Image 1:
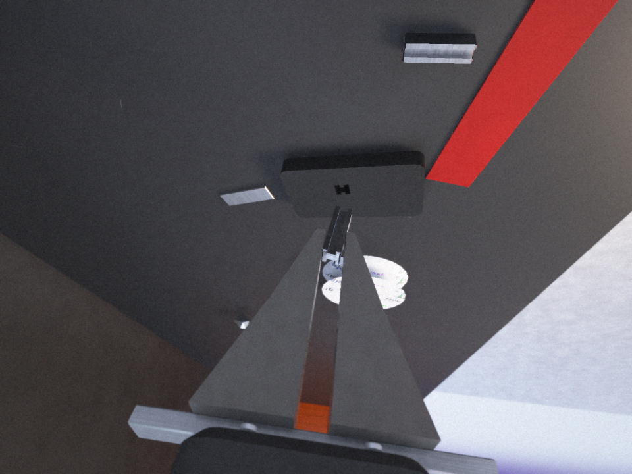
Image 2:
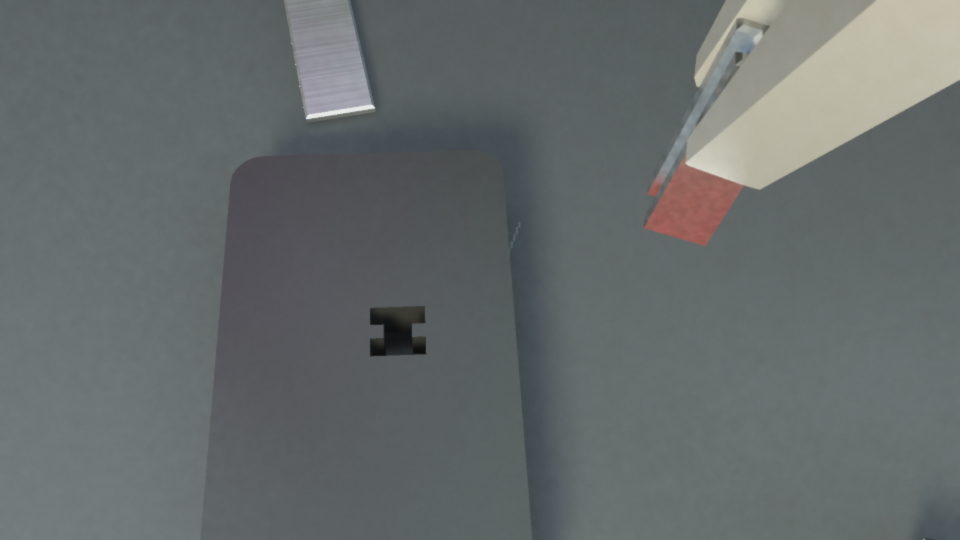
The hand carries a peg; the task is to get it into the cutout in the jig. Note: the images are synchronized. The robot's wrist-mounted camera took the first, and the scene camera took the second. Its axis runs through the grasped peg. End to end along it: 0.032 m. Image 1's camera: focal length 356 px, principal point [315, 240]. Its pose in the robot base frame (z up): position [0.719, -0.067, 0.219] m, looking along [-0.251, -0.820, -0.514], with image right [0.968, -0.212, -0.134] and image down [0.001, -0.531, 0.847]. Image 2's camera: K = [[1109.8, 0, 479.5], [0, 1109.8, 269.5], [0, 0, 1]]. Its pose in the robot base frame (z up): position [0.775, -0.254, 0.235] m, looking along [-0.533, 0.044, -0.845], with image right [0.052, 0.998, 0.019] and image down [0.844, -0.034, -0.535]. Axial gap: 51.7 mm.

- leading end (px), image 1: [343, 213]
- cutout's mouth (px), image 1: [342, 189]
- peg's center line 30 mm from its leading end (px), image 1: [331, 254]
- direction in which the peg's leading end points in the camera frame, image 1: [0.24, -0.71, 0.66]
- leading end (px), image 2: [674, 216]
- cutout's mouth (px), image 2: [397, 330]
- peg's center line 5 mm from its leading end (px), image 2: [687, 193]
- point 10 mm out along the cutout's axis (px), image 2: [395, 303]
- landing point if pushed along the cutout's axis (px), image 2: [627, 379]
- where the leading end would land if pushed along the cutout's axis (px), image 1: [351, 144]
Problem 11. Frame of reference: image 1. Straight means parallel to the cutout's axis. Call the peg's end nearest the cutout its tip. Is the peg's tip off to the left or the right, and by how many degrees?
The right, 7°
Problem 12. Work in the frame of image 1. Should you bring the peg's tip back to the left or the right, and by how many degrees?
The left, 7°
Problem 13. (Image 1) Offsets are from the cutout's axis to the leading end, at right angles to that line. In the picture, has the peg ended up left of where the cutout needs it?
No
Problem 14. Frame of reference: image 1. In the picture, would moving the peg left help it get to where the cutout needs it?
Yes
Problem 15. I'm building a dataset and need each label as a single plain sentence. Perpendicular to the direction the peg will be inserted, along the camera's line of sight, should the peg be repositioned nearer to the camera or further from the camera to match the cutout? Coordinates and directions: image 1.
It should be repositioned further from the camera.
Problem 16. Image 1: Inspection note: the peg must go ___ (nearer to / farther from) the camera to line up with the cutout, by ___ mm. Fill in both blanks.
Farther from, 43.2 mm
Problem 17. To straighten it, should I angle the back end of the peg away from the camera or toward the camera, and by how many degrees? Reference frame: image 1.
Away from the camera, 11 degrees
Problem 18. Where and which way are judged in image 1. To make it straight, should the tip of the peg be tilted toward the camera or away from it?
The tip should be tilted 11° toward the camera.
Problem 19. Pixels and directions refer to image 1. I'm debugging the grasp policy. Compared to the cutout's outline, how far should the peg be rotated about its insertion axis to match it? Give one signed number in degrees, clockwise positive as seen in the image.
-13°
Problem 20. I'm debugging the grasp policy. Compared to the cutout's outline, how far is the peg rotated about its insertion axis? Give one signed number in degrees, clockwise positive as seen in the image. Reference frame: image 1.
13°
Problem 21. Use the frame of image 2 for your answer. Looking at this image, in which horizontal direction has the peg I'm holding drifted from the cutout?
To the right.
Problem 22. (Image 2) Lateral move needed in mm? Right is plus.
-42.9 mm
